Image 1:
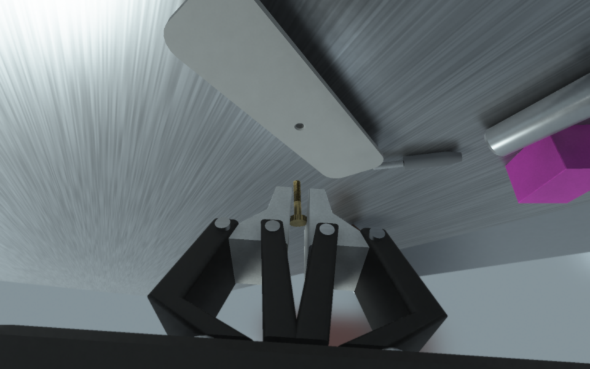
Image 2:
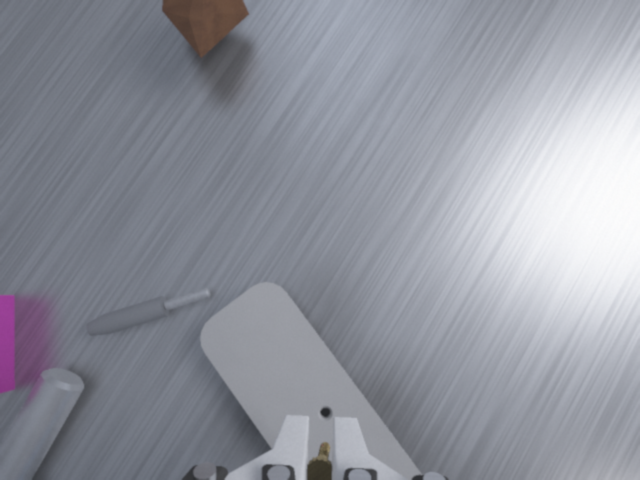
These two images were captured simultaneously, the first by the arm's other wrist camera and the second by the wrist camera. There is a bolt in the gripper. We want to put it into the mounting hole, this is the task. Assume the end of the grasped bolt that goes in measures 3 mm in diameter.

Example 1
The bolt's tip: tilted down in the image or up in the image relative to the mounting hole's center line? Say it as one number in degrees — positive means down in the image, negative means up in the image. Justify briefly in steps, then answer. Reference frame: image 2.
Tip at (325, 446)
10 mm back along its center line: (322, 460)
If it were straight, that would be at (325, 459)
The difference has a component of 1.7 px down in the image
At about 3.99 px/mm, that's 1.7 / 3.99 = 0.4 mm
Its back end leans asin(0.4 / 10) = 2° that way, so its tip points up in the image
Final answer: -2
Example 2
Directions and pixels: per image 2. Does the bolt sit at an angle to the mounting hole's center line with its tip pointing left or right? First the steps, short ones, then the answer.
Tip at (325, 446)
10 mm back along its center line: (322, 460)
If it were straight, that would be at (325, 459)
The difference has a component of 2.9 px left
At about 3.76 px/mm, that's 2.9 / 3.76 = 0.8 mm
Its back end leans asin(0.8 / 10) = 5° that way, so its tip points right
Final answer: Right
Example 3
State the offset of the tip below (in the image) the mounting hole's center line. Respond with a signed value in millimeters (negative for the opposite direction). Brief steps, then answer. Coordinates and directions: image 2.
Tip at (325, 446), mounting hole at (325, 413)
Gap along the axis ≈ 30.9 mm
Pushed straight in, it lands at (325, 419)
Its miss has a component of 5.9 px down in the image
Scale that way ≈ 2.91 px/mm
Offset = 5.9 / 2.91 = 2.0 mm
Final answer: +2.0
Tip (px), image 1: (296, 181)
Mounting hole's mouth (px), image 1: (299, 126)
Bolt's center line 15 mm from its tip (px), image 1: (297, 214)
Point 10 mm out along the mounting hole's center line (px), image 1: (298, 144)
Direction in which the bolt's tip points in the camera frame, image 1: [-0.02, -0.86, 0.51]
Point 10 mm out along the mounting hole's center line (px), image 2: (325, 420)
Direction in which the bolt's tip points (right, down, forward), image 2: [0.09, 0.10, 0.99]
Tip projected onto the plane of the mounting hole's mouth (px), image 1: (300, 124)
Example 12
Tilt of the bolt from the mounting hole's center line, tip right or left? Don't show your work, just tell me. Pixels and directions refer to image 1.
Left
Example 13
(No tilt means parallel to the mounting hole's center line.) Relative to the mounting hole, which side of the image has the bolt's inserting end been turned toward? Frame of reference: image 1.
Left
